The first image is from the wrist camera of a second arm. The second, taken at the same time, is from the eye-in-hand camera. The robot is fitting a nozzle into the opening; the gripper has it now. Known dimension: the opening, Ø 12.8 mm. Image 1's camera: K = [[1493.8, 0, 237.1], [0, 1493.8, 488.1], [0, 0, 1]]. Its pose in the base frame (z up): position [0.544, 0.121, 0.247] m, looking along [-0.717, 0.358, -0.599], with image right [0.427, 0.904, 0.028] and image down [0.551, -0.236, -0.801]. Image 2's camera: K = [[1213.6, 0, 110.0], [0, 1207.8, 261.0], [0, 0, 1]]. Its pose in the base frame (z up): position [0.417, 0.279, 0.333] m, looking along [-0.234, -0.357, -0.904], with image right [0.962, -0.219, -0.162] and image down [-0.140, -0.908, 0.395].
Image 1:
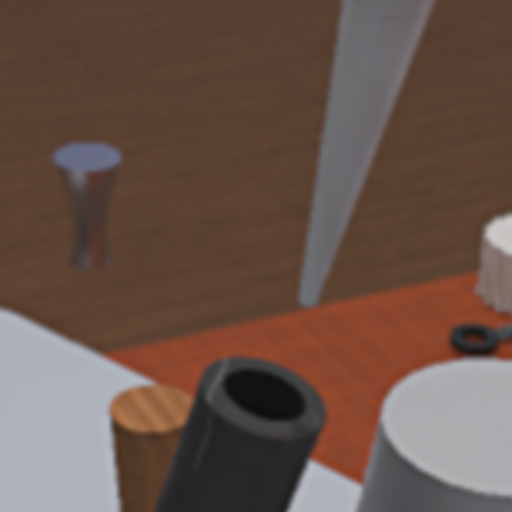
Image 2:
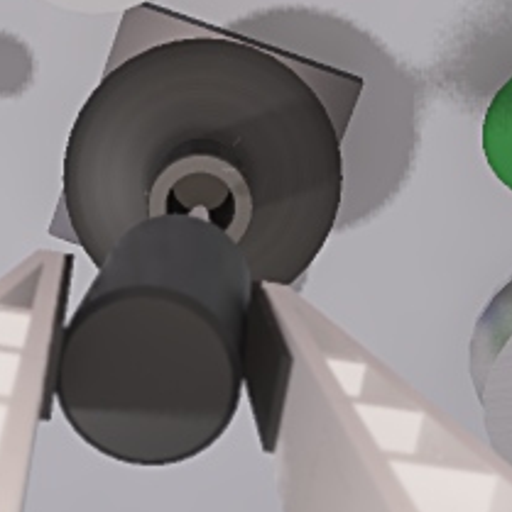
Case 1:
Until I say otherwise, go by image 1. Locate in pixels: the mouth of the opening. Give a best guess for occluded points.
(264, 394)
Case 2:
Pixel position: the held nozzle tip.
(307, 302)
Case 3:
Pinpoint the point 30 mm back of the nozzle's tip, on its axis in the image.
(361, 98)
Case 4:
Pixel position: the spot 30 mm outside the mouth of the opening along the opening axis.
(332, 217)
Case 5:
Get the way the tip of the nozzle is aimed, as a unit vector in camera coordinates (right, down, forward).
[-0.20, 0.79, 0.58]
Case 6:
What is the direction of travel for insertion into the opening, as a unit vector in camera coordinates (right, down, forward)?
[-0.29, 0.75, 0.59]
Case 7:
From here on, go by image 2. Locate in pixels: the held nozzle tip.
(200, 212)
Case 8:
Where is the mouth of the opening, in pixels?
(200, 207)
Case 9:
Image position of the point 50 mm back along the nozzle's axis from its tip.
(175, 287)
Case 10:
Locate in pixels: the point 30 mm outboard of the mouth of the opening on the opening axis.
(199, 228)
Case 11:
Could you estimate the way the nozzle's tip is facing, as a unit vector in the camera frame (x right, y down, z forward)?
[0.13, -0.23, 0.96]
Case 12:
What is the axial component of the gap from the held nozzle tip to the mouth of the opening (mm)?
16.5 mm
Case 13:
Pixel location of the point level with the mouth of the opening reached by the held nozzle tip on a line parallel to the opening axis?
(200, 201)
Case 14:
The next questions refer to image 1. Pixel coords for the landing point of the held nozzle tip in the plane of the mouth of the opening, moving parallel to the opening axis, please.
(271, 395)
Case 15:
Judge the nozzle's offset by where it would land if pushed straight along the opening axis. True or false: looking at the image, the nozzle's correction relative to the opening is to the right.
False
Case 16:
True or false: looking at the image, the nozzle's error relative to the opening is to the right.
True
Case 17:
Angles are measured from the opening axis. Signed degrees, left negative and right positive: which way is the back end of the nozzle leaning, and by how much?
-5.4°
